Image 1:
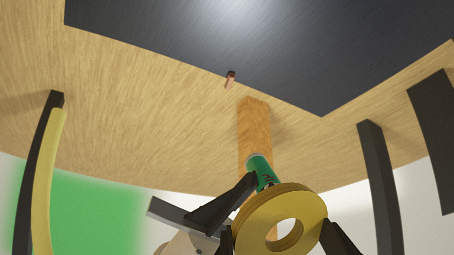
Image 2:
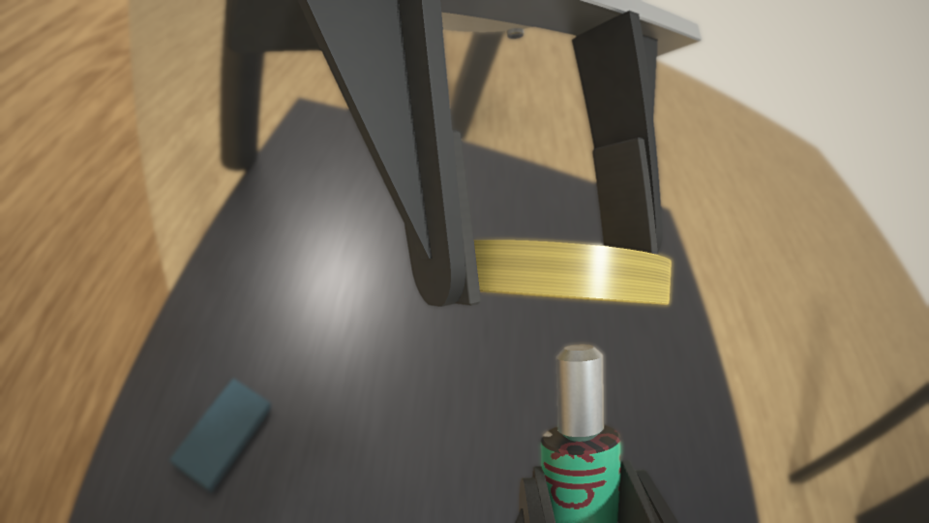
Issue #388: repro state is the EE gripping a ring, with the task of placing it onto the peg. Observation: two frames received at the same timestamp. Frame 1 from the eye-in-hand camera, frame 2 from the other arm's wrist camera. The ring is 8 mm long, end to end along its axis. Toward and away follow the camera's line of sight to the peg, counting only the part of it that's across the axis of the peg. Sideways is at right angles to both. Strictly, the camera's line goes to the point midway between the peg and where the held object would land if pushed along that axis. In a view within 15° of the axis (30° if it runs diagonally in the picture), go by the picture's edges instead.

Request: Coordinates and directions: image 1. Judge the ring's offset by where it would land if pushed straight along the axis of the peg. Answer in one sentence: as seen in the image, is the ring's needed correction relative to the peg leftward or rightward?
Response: Its needed correction is rightward.
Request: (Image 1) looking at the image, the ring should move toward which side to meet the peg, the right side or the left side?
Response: the right side
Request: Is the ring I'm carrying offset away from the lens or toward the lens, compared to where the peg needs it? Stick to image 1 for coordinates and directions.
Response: It's offset toward the lens.
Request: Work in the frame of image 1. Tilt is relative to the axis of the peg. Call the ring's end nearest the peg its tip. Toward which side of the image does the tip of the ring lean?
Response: Left
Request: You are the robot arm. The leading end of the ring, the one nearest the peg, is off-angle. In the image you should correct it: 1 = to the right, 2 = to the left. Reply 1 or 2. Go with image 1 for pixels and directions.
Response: 1
